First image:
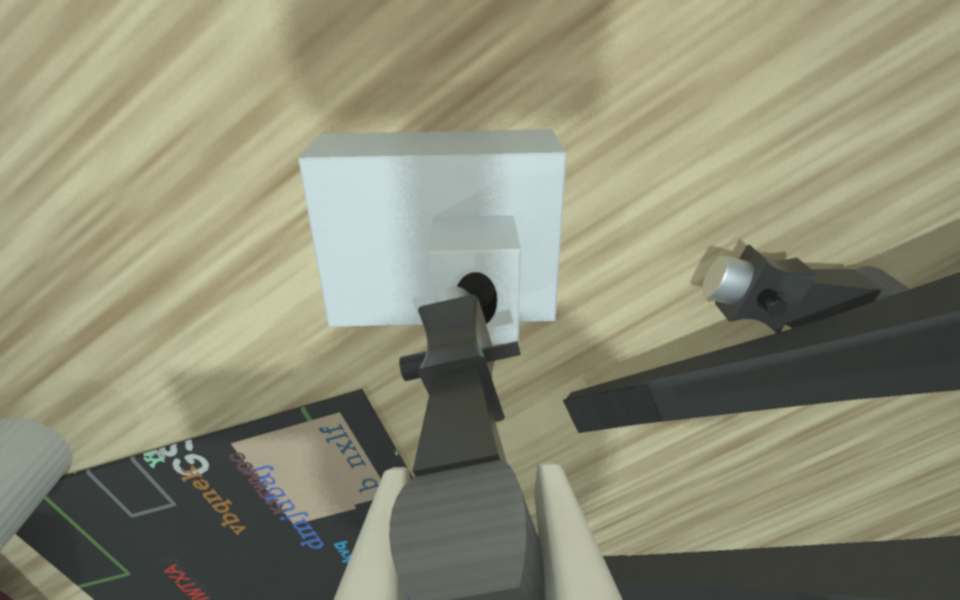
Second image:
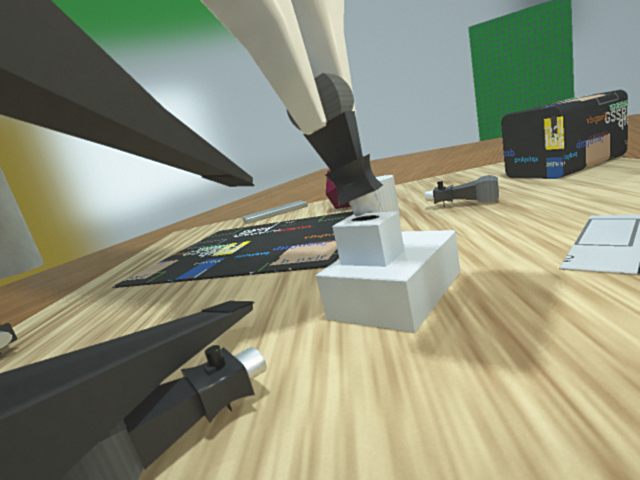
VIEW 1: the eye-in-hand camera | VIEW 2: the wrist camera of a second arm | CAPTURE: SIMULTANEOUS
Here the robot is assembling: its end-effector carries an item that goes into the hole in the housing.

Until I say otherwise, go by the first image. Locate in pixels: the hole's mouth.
(475, 300)

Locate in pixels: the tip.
(456, 308)

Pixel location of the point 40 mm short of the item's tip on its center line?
(475, 539)

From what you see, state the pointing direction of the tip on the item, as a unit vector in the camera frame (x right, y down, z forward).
[-0.09, -0.68, 0.73]

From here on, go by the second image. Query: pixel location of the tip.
(368, 211)

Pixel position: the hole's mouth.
(365, 218)

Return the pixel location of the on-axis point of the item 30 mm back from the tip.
(334, 134)

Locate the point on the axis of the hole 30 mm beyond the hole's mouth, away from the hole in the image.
(348, 134)

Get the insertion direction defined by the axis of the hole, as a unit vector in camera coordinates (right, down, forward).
[0.21, 0.94, 0.28]

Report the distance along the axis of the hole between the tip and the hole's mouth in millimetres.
1.7 mm

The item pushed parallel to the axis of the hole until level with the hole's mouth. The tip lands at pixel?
(368, 215)

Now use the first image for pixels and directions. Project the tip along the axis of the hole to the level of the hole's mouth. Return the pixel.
(456, 302)

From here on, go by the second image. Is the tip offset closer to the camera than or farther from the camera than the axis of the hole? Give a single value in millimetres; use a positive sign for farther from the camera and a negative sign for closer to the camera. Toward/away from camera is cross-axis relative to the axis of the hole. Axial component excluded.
3.0

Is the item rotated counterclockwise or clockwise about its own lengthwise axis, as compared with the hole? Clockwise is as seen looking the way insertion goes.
counterclockwise

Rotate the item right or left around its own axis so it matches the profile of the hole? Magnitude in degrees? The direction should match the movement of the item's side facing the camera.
left, 13 deg

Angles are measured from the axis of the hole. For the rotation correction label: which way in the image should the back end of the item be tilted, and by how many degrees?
Right, 13°

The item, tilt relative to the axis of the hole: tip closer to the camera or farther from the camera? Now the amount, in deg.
closer, 4 deg

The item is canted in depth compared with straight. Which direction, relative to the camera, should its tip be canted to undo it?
Away from the camera

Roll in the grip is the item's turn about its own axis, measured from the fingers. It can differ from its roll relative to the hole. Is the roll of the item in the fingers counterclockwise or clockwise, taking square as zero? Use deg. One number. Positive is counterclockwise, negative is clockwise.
12

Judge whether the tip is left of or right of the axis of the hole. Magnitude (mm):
right, 1.5 mm

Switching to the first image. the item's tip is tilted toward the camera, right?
yes

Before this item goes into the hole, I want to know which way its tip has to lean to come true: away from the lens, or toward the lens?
Away from the lens
